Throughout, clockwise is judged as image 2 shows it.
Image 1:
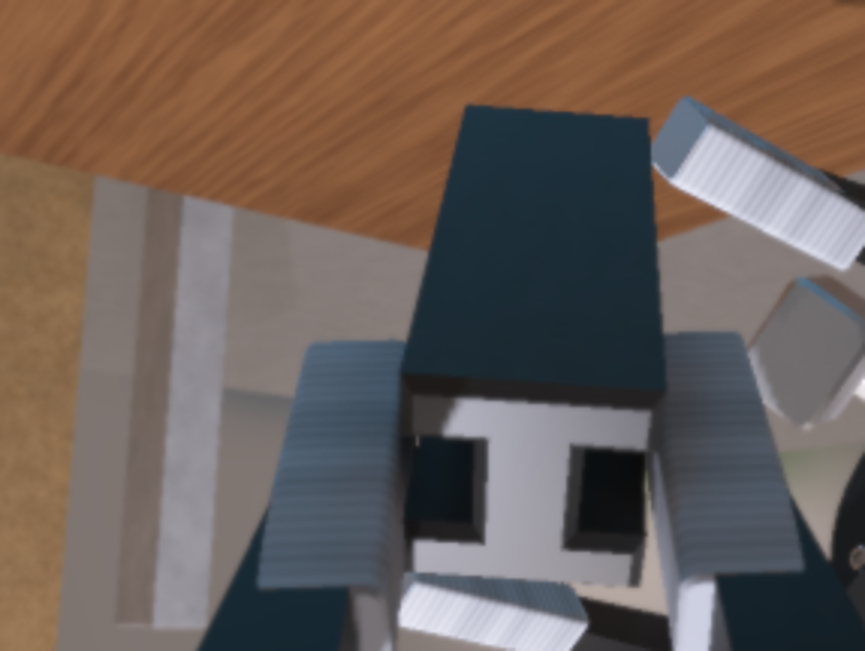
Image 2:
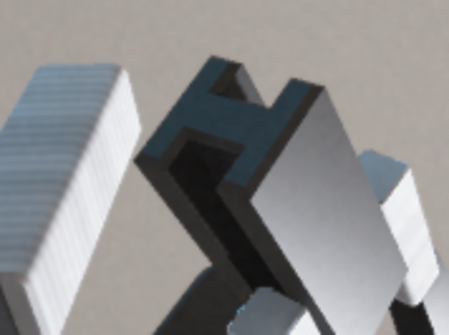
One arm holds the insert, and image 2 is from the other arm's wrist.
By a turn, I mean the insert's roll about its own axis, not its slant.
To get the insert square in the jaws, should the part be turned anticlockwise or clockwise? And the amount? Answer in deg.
4 degrees clockwise

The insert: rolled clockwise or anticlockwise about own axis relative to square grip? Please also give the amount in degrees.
4 degrees anticlockwise
